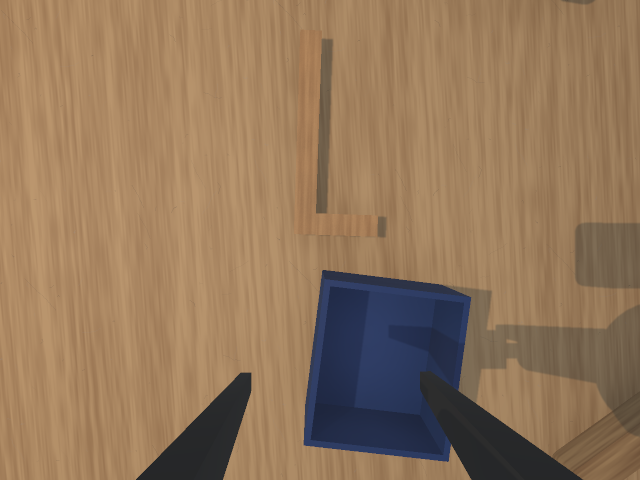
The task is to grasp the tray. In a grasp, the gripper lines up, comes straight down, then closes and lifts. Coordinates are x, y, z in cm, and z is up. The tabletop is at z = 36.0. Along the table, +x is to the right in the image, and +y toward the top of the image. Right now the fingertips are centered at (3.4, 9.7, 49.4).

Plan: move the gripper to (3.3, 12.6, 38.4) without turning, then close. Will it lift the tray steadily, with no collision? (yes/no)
no
